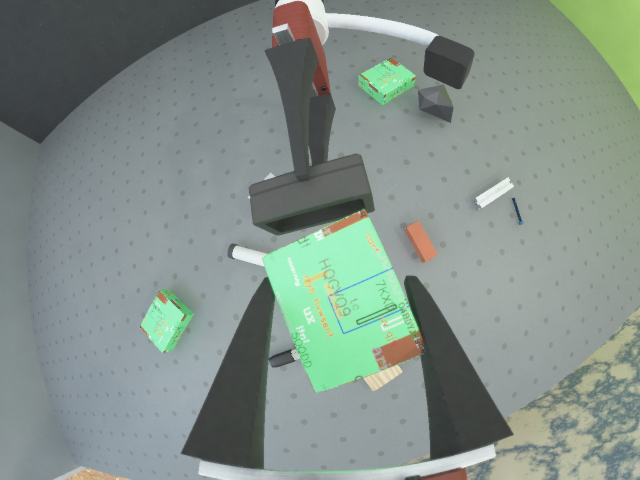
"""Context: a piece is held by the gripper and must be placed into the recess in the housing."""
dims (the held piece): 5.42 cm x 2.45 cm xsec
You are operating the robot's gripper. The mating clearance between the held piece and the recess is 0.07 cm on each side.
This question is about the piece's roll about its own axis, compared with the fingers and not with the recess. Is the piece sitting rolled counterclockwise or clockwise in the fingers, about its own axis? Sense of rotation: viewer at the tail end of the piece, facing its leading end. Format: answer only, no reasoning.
counterclockwise
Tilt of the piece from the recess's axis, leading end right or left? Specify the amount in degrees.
11 degrees left
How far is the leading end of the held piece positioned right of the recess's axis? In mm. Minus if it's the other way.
-2.1
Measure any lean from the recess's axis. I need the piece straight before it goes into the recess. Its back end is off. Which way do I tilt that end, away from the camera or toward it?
Away from the camera.
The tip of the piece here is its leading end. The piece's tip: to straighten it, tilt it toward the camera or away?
Toward, by 2°.
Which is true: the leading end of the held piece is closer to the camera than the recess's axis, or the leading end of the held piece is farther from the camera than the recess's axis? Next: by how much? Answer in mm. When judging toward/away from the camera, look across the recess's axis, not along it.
17.2 mm closer
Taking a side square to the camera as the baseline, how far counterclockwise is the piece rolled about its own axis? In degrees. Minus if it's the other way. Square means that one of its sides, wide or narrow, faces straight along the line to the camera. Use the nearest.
10
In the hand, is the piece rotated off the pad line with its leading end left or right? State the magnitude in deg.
22 degrees left
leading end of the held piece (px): (317, 238)
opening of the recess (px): (317, 217)
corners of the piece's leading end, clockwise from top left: (260, 257), (364, 208), (368, 220), (279, 262)
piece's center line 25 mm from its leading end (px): (336, 284)
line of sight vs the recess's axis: 73 degrees
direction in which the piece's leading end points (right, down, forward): [-0.37, -0.89, 0.25]
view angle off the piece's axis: 75 degrees
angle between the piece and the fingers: 39 degrees
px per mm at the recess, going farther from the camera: 0.5
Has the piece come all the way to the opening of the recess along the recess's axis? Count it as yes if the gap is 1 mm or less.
no
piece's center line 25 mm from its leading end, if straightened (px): (326, 287)
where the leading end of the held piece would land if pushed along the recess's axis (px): (311, 208)
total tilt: 12 degrees
